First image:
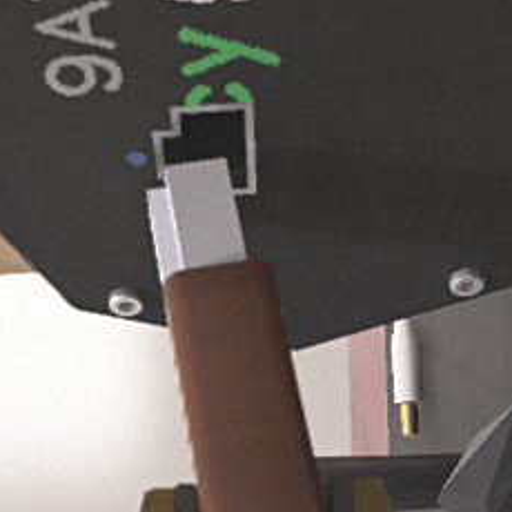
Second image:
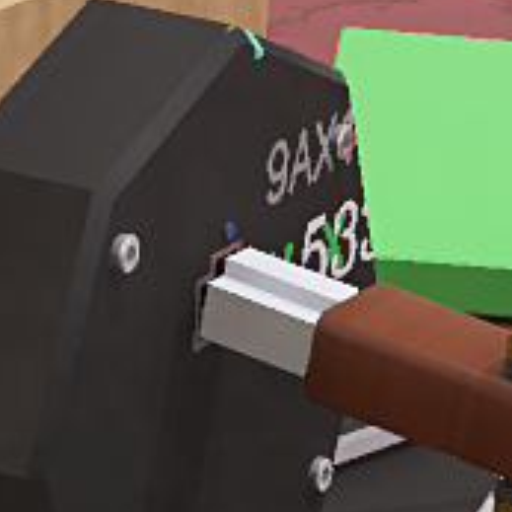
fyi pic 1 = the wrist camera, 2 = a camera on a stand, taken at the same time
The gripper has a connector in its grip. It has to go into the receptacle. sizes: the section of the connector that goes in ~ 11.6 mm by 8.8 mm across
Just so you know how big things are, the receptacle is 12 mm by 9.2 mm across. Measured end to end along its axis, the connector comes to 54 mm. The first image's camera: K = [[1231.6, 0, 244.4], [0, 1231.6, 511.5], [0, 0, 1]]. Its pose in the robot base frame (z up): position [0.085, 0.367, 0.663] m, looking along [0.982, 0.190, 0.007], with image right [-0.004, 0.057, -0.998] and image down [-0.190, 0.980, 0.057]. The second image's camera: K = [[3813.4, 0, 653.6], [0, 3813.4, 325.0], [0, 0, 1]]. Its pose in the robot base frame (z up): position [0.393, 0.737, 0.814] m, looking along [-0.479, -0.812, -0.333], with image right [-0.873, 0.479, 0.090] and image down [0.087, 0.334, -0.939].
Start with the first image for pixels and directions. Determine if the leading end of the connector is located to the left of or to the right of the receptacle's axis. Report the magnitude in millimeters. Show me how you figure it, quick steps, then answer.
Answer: Tip at [197, 196], receptacle at [215, 152]
Gap along the axis ≈ 2.6 mm
Pushed straight in, it lands at [196, 178]
Its miss has a component of 19.3 px to the left
Scale that way ≈ 8.99 px/mm
Offset = 19.3 / 8.99 = 2.1 mm
Answer: left, 2.1 mm
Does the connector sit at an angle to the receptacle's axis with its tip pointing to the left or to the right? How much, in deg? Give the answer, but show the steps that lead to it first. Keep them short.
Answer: Tip at [197, 196]
30 mm back along its center line: [243, 426]
If it were straight, that would be at [206, 424]
The difference has a component of 36.9 px to the right
At about 9.92 px/mm, that's 36.9 / 9.92 = 3.7 mm
Its tail end leans asin(3.7 / 30) = 7° that way, so its tip points to the left
Answer: left, 7°
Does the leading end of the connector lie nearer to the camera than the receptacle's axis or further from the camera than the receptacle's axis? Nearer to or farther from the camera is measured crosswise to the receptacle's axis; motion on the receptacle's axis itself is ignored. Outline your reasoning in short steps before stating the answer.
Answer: The first image: tip at [197, 196], receptacle at [215, 152]
The second image: tip at [228, 296], receptacle at [223, 300]
Let g be the gap along the axis, d the offset away from the first image's camera, and s the offset to the right in the first image
s ≈ -2.1 mm
In the first image it looks 4.7 mm out along the axis: 0.72 g + 0.7 d + 0.01 s = 4.7
In the second image it looks 0.4 mm out along the axis: 0.9 g - 0.41 d + 0.15 s = 0.4
Solving: g = 2.6 mm, d = 4.0 mm
Answer: further
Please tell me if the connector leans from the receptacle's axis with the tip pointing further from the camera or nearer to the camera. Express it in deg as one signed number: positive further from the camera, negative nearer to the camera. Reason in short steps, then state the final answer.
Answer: If it were straight, the connector would be seen about 48° from end-on
It's seen about 50° from end-on
Its tail end leans 50 - 48 = 2° further from the camera, so its tip points nearer to the camera
Answer: -2
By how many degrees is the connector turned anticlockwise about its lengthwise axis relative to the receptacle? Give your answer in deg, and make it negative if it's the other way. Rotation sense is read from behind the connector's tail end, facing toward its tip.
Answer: 0
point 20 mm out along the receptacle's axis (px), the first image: [222, 298]
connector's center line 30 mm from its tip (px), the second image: [456, 383]
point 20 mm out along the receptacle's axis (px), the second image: [378, 336]
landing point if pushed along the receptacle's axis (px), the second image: [208, 291]
